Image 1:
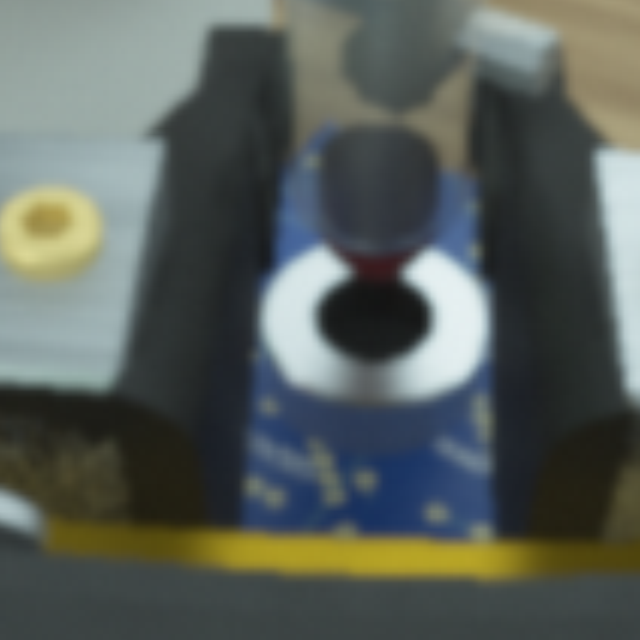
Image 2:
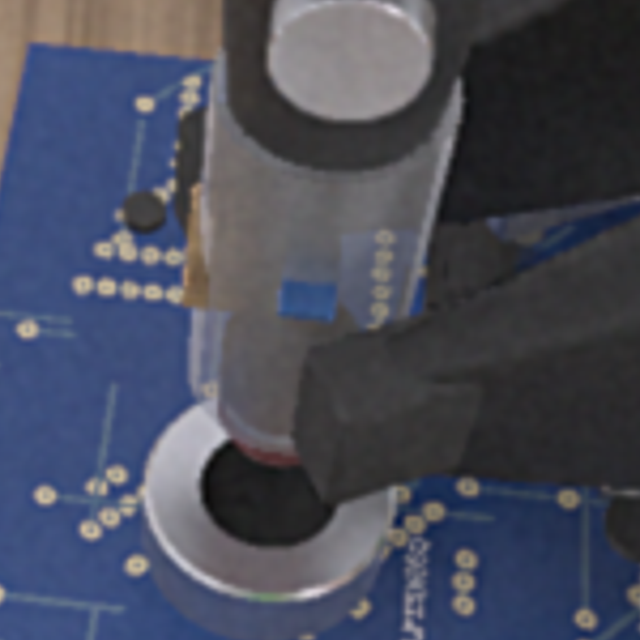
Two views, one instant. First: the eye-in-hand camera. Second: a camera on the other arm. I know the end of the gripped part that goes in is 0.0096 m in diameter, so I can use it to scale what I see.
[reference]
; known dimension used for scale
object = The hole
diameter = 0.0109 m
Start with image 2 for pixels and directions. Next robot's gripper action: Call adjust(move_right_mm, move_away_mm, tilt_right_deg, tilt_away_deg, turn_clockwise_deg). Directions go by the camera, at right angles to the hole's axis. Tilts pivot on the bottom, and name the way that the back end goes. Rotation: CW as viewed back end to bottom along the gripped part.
adjust(0.0, 0.0, 0, 0, 0)
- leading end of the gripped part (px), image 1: (377, 245)
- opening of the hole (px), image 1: (374, 316)
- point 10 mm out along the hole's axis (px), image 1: (377, 237)
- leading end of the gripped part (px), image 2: (281, 421)
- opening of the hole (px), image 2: (269, 487)
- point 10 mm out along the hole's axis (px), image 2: (281, 414)
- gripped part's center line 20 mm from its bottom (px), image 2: (310, 242)
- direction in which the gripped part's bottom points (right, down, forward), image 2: [0.00, 0.49, 0.87]
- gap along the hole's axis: 9.1 mm
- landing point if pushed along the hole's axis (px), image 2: (270, 487)
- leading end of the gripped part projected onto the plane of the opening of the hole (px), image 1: (374, 316)
